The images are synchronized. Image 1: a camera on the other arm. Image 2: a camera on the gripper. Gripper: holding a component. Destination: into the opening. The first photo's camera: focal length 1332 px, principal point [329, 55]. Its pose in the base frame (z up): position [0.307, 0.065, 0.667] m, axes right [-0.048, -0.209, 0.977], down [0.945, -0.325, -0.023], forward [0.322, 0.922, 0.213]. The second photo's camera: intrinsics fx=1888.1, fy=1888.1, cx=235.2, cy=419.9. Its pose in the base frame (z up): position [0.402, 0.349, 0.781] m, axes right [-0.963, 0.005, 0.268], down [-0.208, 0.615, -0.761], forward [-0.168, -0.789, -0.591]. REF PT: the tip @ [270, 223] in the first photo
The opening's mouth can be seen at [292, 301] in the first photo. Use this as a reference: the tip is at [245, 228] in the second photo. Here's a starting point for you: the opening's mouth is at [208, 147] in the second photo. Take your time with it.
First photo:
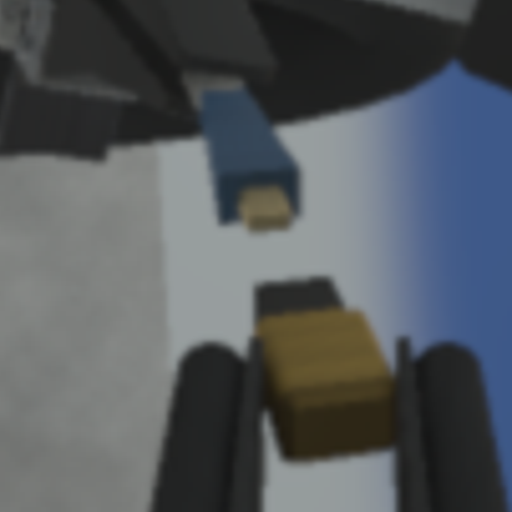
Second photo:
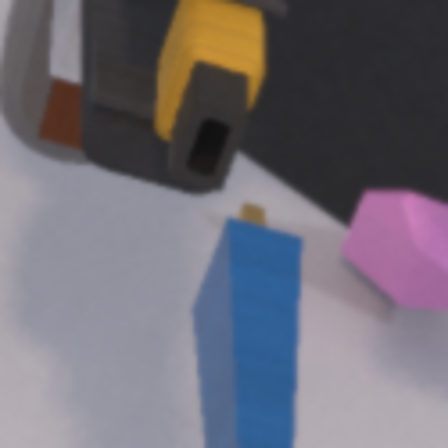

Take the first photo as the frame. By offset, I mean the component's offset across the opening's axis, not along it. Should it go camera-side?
No.
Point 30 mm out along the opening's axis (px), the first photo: [248, 187]
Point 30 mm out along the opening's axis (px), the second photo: [205, 332]
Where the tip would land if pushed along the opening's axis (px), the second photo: [244, 161]
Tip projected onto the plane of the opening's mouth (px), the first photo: [289, 271]
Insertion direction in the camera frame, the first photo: [0.22, 0.33, -0.92]
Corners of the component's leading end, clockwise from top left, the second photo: [243, 200], [267, 206], [247, 255], [224, 248]
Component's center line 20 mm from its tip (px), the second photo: [248, 359]

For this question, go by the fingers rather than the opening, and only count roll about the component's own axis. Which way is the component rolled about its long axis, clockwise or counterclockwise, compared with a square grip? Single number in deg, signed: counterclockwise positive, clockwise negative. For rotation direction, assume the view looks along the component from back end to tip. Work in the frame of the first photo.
-17
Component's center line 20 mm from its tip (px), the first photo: [242, 155]
